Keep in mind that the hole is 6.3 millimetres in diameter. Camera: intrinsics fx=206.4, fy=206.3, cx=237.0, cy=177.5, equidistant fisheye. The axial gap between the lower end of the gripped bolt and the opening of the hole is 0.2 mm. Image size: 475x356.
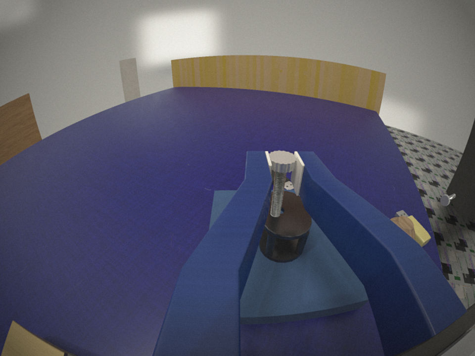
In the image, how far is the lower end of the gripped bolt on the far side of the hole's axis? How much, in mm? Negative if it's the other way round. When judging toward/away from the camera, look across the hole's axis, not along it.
-4
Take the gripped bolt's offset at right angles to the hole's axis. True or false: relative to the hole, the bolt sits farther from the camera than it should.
False
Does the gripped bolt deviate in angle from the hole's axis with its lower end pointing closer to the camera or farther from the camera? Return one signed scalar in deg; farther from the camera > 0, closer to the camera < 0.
-1
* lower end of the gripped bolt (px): (275, 214)
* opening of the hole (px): (279, 210)
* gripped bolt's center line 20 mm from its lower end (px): (279, 186)
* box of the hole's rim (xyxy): [274, 206, 284, 213]
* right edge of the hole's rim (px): (284, 210)
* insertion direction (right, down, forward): [0.01, 0.83, 0.55]
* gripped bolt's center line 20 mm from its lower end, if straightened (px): (279, 186)
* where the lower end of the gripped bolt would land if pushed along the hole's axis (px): (275, 214)
